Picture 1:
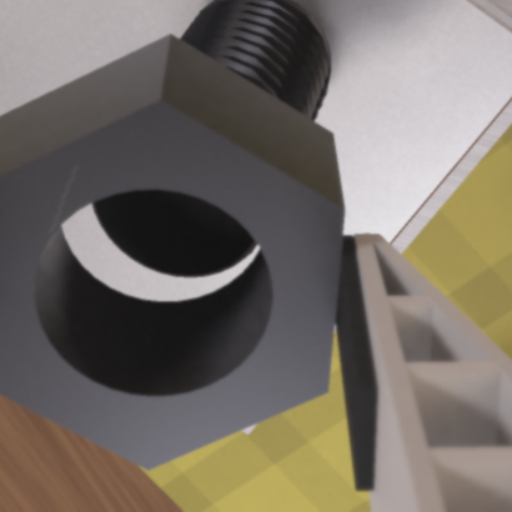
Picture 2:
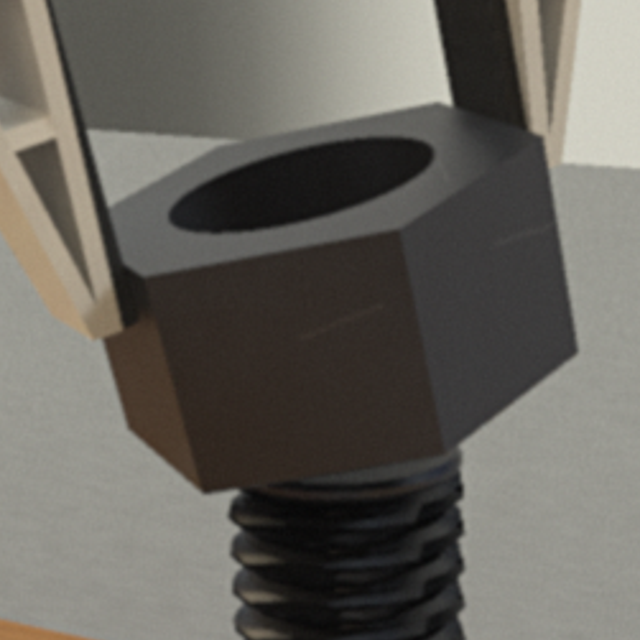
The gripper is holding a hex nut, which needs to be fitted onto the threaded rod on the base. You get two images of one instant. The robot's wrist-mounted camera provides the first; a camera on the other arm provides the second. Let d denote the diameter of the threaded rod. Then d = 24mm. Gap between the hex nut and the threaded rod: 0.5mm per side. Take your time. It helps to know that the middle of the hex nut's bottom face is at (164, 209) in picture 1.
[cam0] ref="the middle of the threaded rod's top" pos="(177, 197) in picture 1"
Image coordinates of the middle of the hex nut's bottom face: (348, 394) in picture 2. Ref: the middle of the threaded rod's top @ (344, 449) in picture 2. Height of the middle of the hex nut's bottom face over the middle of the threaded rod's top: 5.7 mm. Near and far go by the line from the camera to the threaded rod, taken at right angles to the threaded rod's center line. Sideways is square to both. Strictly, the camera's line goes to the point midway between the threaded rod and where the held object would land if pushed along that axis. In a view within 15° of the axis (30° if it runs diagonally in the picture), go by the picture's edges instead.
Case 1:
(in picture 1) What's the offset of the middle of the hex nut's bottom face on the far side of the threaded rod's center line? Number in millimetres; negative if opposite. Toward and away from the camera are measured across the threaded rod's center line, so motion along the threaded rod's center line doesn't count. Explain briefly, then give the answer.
Picture 1: leading end at (164, 209), threaded rod at (177, 197)
Picture 2: leading end at (348, 394), threaded rod at (344, 449)
Let g be the gap along the axis, d the offset away from picture 1's camera, and s the offset to the right in picture 1
s ≈ -0.6 mm
In picture 1 it looks 2.0 mm out along the axis: 0.5 g + 0.87 d = 2.0
In picture 2 it looks 5.2 mm out along the axis: 0.96 g + 0.28 d + 0.02 s = 5.2
Solving: g = 5.7 mm, d = -1.0 mm
Answer: -1.0
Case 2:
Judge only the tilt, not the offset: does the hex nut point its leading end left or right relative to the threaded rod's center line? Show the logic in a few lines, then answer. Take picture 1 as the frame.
Leading end at (164, 209)
20 mm back along its center line: (154, 294)
If it were straight, that would be at (114, 293)
The difference has a component of 34.8 px right
At about 9.53 px/mm, that's 34.8 / 9.53 = 3.7 mm
Its back end leans asin(3.7 / 20) = 11° that way, so its leading end points left
Answer: Left
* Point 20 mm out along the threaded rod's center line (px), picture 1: (130, 276)
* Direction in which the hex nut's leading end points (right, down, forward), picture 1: [-0.04, -0.39, 0.92]
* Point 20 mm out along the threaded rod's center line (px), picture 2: (338, 239)
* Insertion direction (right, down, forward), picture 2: [0.04, 0.88, 0.47]
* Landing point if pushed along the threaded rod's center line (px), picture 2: (349, 452)
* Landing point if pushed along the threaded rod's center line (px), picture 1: (176, 189)
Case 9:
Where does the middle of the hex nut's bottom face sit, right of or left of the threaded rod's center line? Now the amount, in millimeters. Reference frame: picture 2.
Right, 0.5 mm
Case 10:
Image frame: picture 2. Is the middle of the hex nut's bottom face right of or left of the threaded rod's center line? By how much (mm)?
Right, 0.5 mm
